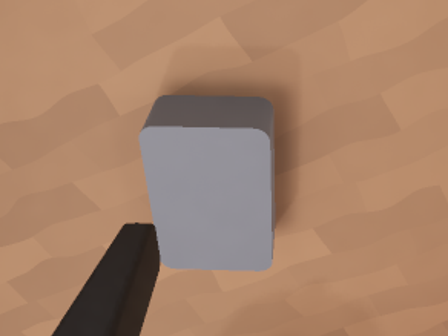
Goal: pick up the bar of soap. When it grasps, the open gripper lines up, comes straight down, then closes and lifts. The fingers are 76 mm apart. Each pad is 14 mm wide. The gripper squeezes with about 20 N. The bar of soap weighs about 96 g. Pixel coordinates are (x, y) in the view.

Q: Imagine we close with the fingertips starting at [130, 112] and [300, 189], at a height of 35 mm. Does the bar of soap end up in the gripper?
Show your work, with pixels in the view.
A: Way in: clear.
Between the pads: nothing. They close 10 mm short of it.
Answer: No.
